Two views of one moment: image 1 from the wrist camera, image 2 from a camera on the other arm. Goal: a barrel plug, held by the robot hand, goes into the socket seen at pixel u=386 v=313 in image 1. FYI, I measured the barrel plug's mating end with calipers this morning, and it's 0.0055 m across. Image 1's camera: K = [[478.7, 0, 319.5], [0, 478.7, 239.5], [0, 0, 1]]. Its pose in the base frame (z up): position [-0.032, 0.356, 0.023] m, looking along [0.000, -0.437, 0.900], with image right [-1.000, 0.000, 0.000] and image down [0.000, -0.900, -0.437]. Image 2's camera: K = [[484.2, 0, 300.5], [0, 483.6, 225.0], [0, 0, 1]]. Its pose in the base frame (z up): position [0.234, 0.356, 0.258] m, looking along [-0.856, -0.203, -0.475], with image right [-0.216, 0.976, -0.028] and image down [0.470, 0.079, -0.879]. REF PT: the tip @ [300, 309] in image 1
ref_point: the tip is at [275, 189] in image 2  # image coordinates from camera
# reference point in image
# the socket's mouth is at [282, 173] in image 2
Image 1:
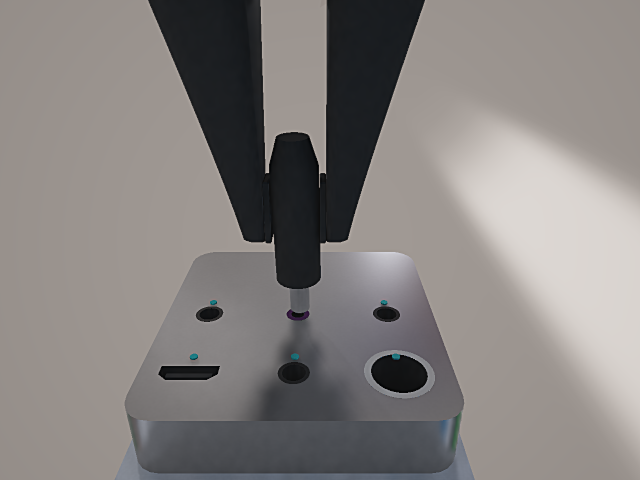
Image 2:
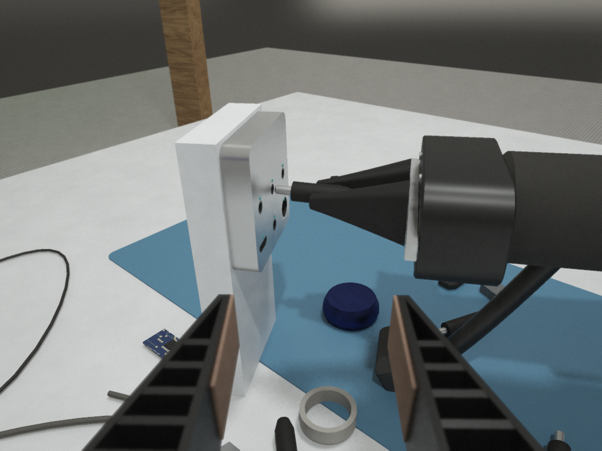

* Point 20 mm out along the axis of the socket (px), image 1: [390, 252]
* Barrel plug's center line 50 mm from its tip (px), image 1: [292, 137]
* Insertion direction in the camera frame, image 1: [0.00, 0.90, 0.44]
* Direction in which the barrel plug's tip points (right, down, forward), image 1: [0.02, 0.88, 0.47]
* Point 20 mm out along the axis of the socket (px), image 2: [312, 175]
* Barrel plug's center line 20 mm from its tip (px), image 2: [307, 192]
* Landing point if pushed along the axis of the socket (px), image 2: [272, 189]
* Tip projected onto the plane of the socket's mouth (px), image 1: [300, 314]
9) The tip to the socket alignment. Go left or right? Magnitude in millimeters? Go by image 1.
Right, 25 mm
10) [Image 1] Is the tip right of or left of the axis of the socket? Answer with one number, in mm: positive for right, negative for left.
-25
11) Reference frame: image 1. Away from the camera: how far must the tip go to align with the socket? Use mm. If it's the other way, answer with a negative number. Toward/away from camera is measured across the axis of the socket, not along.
2
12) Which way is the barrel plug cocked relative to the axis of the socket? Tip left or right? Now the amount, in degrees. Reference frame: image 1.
Right, 0.9°
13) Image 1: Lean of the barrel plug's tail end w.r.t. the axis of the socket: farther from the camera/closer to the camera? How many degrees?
Closer, 2.2°
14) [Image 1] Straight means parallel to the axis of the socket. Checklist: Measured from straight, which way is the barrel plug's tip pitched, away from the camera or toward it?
The tip is pitched 2.2° away from the camera.
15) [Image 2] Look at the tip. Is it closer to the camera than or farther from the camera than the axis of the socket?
Closer
